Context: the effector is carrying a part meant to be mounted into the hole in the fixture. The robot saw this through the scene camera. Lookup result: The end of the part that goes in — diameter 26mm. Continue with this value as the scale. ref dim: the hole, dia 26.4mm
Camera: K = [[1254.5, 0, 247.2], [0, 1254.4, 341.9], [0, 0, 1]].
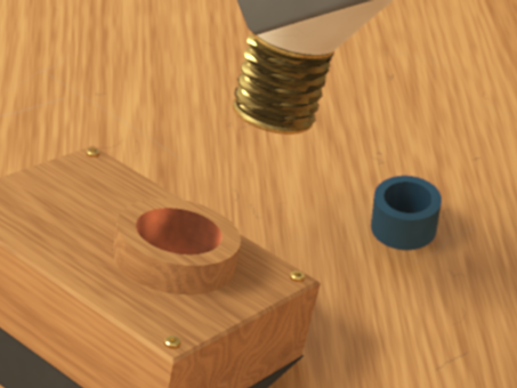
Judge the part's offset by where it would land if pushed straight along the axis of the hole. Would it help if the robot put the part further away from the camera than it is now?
No

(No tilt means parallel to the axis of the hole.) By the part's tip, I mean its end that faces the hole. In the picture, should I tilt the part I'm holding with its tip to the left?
No

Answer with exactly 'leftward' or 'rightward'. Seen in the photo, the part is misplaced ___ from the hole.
rightward

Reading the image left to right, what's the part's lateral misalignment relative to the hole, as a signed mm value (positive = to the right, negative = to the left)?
+21 mm

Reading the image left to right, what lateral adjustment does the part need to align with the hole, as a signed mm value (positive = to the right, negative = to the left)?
-21 mm
